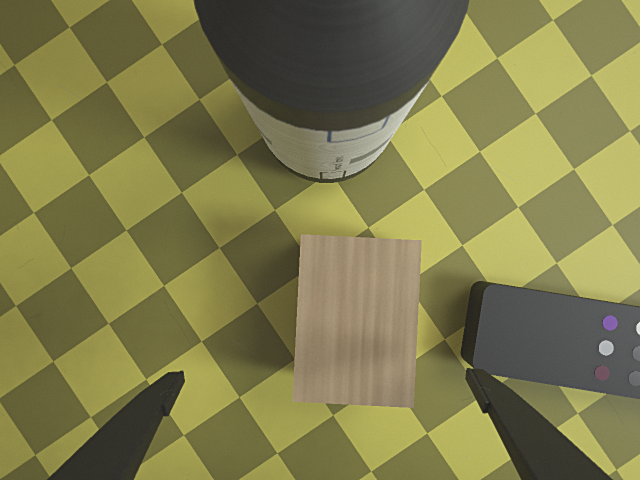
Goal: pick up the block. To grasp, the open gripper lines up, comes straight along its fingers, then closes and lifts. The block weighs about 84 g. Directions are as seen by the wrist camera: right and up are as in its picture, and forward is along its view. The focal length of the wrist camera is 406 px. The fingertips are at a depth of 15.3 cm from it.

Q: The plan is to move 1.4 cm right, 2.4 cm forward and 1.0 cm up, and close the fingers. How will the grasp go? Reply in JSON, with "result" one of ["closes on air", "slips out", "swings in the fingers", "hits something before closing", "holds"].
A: {"result": "holds"}

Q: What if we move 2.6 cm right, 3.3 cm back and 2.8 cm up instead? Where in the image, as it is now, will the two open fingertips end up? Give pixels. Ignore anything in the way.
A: [236, 319] and [593, 315]

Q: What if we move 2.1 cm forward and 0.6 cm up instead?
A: [200, 345] and [447, 343]

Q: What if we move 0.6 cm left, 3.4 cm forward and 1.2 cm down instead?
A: [195, 377] and [425, 375]

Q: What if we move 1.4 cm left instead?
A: [146, 375] and [427, 372]

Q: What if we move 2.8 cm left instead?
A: [111, 375] and [391, 372]

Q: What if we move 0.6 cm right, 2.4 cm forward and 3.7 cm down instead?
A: [217, 441] and [460, 439]
